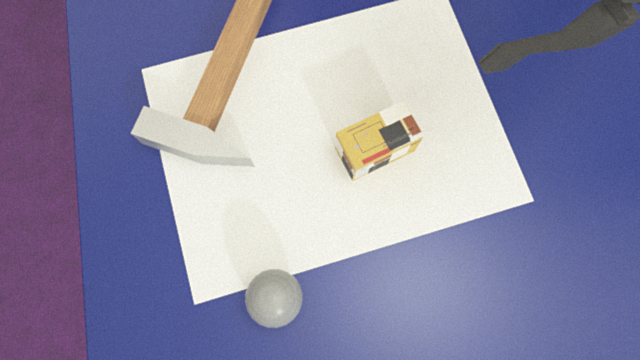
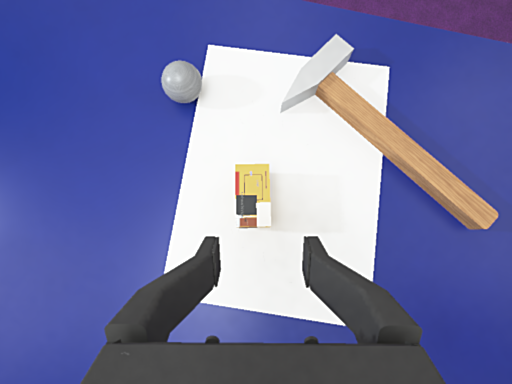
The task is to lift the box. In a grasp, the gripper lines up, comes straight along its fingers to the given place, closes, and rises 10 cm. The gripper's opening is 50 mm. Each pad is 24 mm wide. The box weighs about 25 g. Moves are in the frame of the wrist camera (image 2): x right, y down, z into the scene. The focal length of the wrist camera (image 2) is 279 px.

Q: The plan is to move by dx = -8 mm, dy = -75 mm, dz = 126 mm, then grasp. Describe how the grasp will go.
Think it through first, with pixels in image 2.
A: Open fingertips: [227, 156] and [274, 155]
Their height above the table: 42 mm
Way in: clear.
The fingers overlap it by 7 mm from their tips.
Width at the pads: 35 mm
Once gripped, the pads press on it head-on.
Weight: about 25 g
Center of mass: [253, 197]
The pads can hold that.
Answer: It's held firmly, and lifts cleanly.
